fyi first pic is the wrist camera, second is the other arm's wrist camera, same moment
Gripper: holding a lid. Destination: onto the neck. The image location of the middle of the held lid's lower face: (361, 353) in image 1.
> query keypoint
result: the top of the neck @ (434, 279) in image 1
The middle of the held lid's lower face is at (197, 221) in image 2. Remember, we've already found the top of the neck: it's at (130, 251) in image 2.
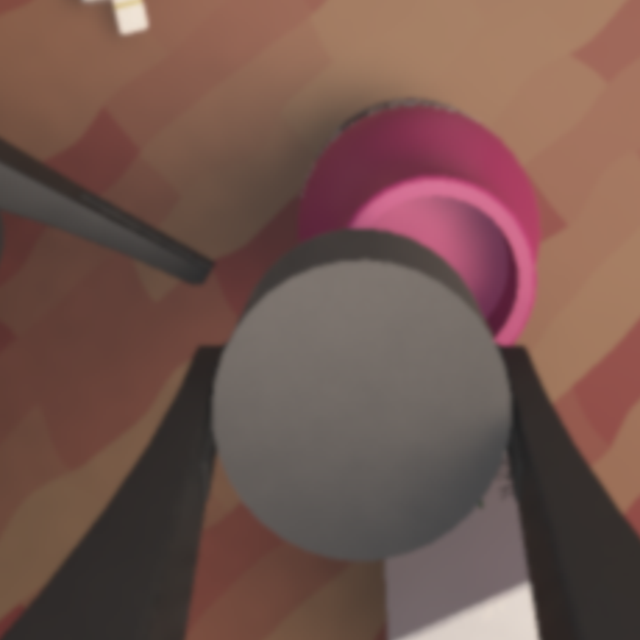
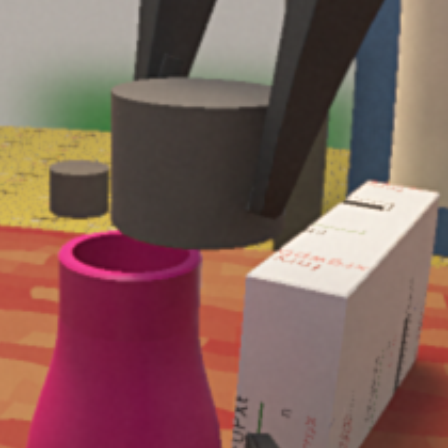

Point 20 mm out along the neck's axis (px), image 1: (444, 311)
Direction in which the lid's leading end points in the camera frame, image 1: [0.00, 0.02, 1.00]
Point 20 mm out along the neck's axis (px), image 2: (132, 151)
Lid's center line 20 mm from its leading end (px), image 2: (201, 117)
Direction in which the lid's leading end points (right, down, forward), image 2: [0.01, 0.96, 0.29]
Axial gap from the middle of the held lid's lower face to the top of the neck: 7.5 mm
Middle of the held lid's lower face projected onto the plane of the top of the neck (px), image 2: (195, 258)
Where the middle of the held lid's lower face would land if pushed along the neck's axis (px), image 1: (361, 339)

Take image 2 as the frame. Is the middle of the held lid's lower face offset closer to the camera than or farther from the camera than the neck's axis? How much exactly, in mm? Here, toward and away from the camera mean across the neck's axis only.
Closer, 2.9 mm

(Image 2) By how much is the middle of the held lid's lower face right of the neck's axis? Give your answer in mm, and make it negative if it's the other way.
12.7

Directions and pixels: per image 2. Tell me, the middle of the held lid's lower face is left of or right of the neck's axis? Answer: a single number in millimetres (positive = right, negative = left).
12.7

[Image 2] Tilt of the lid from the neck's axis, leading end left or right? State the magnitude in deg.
0°

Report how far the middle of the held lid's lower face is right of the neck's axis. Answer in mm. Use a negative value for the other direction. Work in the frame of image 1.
-10.1

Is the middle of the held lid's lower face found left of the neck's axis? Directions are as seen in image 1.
Yes
